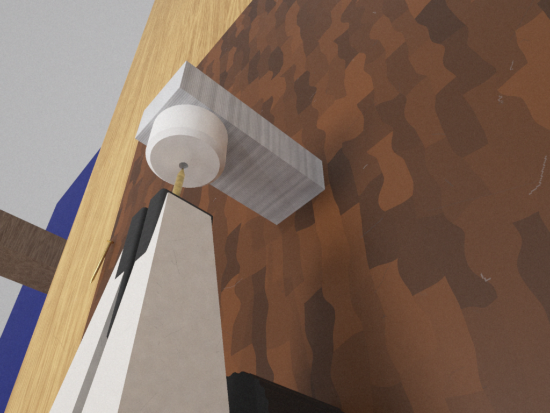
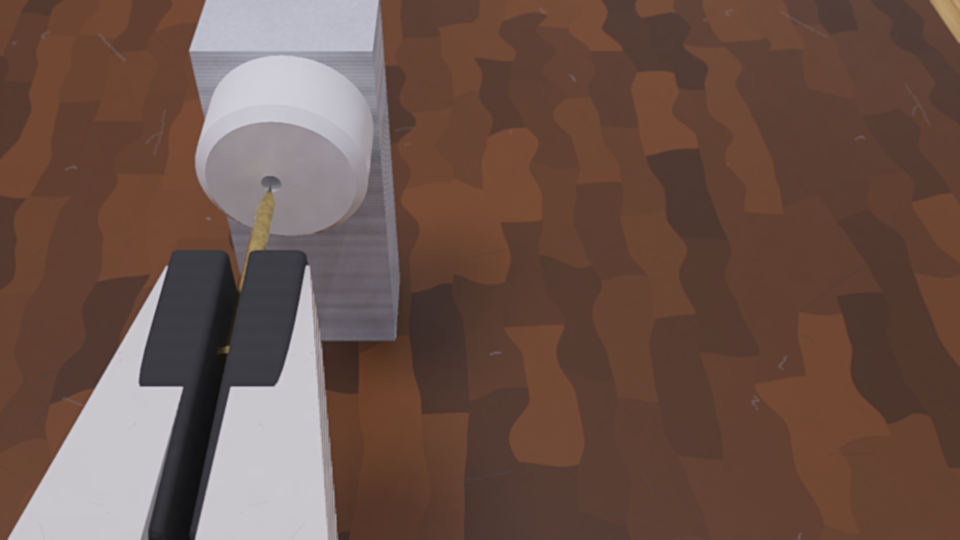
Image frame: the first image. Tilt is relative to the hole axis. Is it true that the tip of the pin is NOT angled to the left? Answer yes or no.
yes
